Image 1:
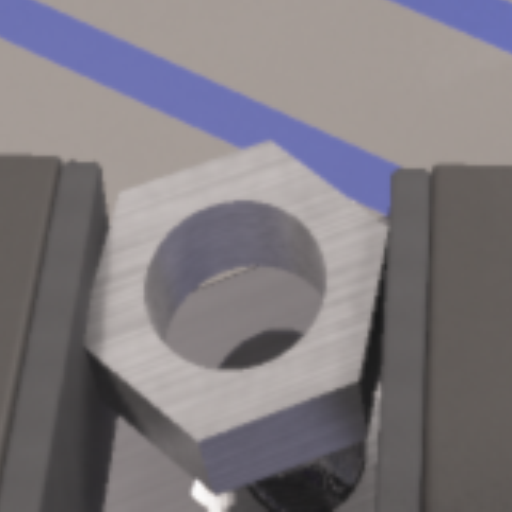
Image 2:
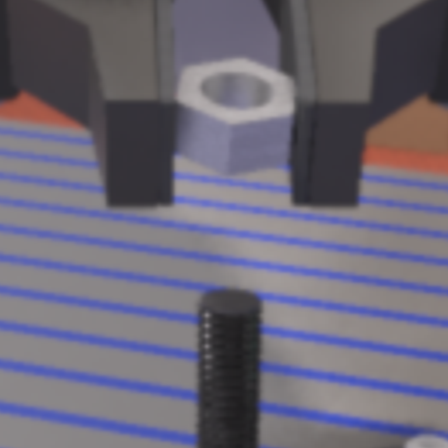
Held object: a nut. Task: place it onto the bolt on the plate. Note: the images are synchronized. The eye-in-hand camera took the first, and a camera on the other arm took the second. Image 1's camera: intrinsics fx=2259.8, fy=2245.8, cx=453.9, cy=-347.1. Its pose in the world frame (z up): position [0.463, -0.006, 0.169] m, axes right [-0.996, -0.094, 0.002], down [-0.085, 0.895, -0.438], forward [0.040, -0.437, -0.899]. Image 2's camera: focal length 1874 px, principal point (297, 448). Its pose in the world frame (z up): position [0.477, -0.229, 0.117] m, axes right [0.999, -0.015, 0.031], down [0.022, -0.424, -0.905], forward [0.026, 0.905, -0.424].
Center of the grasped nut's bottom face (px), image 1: (250, 346)
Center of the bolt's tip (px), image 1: (277, 401)
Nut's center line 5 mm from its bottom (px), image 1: (239, 300)
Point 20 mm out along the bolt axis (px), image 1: (248, 342)
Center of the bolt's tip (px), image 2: (230, 299)
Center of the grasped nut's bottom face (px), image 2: (233, 143)
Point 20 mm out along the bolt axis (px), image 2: (233, 131)
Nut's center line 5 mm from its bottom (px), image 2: (236, 104)
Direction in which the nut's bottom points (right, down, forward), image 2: [-0.09, 0.76, 0.64]
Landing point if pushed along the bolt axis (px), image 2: (230, 299)
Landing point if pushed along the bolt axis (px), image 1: (277, 400)
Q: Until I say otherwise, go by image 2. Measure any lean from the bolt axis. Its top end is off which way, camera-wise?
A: Toward the camera.
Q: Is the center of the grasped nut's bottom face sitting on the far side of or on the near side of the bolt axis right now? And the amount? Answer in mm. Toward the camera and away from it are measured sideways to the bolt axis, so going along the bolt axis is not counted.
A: 0.0 mm
